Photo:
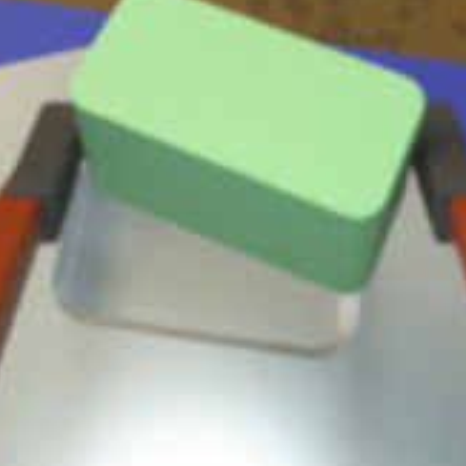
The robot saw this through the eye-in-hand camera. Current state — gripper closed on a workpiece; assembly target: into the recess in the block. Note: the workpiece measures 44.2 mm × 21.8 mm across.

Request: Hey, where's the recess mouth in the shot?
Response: (211, 253)

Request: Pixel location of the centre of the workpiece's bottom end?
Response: (246, 178)

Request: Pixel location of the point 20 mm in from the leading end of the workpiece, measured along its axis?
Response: (246, 109)

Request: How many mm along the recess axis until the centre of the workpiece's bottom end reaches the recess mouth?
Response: Hard to tell from nearly end-on: roughly 20 to 41 mm. A look from the side would help.

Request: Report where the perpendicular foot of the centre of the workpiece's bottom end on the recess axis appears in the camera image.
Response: (213, 206)

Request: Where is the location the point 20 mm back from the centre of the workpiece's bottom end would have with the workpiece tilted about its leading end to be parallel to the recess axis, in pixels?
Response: (252, 134)

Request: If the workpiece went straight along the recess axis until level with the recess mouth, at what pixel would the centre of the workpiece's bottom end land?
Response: (239, 229)

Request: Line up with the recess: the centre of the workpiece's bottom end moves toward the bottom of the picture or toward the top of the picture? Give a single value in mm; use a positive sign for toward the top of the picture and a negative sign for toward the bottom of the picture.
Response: -4.1

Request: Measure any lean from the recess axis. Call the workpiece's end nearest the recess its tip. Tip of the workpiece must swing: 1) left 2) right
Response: 1

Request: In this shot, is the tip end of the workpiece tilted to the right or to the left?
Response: It's tilted to the right.

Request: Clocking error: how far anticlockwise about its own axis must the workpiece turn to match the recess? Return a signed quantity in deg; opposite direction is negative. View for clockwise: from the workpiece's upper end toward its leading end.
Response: +16

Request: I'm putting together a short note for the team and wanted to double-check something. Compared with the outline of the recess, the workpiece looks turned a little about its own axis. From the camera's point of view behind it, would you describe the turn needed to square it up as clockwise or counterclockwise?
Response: Counterclockwise

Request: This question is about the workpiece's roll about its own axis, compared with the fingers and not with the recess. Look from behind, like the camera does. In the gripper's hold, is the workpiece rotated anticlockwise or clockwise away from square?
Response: It's rotated clockwise by 24 degrees.

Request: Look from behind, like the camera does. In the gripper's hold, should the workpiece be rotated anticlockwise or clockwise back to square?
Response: It should be rotated anticlockwise by 24 degrees.

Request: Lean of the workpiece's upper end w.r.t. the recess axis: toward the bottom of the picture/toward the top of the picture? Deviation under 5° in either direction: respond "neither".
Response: Up

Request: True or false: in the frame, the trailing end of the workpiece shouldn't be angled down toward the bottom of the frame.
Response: False

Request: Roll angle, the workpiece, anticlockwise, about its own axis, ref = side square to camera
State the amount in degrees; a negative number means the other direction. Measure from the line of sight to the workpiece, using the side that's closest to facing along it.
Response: -24
